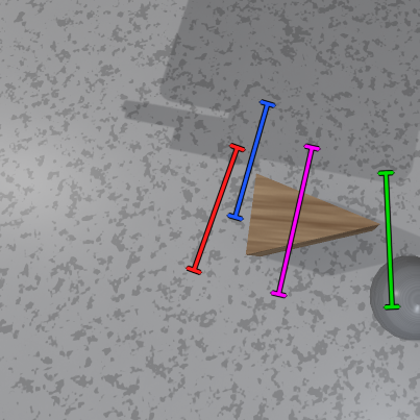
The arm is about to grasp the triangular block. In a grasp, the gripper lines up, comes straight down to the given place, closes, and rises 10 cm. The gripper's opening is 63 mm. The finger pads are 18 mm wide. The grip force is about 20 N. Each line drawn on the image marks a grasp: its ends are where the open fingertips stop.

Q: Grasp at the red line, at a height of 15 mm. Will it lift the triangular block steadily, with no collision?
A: No.
